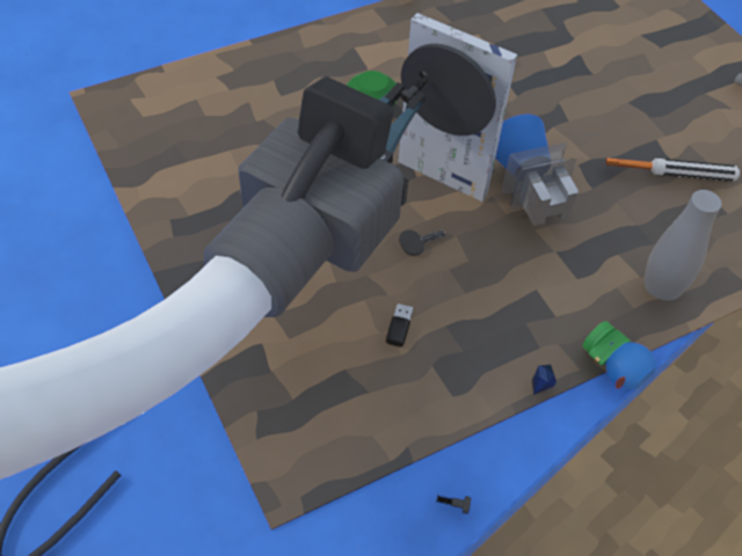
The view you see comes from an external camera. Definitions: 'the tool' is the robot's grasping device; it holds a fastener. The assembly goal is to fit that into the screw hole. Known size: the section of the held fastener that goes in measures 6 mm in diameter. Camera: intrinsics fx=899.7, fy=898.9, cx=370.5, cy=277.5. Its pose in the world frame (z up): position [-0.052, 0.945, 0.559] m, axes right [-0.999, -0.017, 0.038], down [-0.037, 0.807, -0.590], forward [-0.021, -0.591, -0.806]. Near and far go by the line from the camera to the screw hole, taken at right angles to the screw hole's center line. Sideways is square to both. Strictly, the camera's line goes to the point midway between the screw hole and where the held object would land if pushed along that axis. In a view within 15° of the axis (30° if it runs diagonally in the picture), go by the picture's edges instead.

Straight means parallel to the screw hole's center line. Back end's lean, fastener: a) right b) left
b

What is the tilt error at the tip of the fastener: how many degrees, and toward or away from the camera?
19° toward the camera

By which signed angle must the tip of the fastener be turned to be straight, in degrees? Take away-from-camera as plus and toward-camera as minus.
+19°

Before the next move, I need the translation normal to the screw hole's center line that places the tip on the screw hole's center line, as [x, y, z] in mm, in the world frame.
[2.8, -1.7, -0.2]

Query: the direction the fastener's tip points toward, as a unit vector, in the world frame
[-0.65, -0.72, 0.26]

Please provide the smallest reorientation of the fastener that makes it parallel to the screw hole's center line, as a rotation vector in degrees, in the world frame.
[13, -8, 11]

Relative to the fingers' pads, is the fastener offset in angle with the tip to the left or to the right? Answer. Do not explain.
right
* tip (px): (425, 79)
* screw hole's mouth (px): (423, 75)
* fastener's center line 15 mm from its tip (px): (411, 93)
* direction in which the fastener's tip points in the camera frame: [0.67, -0.71, 0.23]
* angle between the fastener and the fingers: 19 degrees
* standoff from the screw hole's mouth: 3.5 mm
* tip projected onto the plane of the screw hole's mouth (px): (427, 77)
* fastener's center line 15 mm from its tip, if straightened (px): (414, 91)
